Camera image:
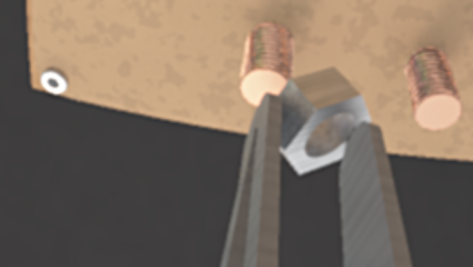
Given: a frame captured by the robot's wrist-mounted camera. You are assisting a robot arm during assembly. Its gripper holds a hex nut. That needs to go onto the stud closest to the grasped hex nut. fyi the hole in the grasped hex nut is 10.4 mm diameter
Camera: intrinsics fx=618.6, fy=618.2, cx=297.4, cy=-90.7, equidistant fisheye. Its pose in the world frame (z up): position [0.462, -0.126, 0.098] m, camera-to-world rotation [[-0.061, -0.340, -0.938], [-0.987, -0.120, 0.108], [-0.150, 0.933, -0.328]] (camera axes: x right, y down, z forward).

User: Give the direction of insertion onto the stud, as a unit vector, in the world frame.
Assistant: [-0.75, 0.12, -0.66]
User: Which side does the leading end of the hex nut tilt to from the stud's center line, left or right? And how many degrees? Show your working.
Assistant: Leading end at [303, 105]
10 mm back along its center line: [335, 141]
If it were straight, that would be at [301, 143]
The difference has a component of 33.6 px right
At about 5.96 px/mm, that's 33.6 / 5.96 = 5.6 mm
Its back end leans asin(5.6 / 10) = 34° that way, so its leading end points left
Answer: Left, 34°
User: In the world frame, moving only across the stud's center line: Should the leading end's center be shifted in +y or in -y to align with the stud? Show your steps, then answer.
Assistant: Move right ≈ -7.1 mm, along [-0.09, -0.99, -0.08]
Move away from the camera ≈ 1.6 mm, along [-0.66, 0.00, 0.75]
y: -7.1 × -0.99 + 1.6 × 0.0 = 7.0 mm
Answer: +y
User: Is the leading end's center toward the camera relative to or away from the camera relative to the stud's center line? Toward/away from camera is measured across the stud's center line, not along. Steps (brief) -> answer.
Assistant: Leading end at [303, 105], stud at [265, 89]
Gap along the axis ≈ 5.8 mm
Pushed straight on, it lands at [303, 85]
Its miss has a component of 6.4 px toward the camera
Scale that way ≈ 4.13 px/mm
Offset = 6.4 / 4.13 = 1.5 mm
Answer: Toward
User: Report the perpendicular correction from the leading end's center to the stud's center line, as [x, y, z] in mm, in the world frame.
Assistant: [-0.4, 7.1, 1.7]
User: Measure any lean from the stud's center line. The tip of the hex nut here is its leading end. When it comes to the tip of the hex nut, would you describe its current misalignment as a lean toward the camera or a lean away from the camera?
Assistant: Toward
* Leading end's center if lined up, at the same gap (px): [263, 108]
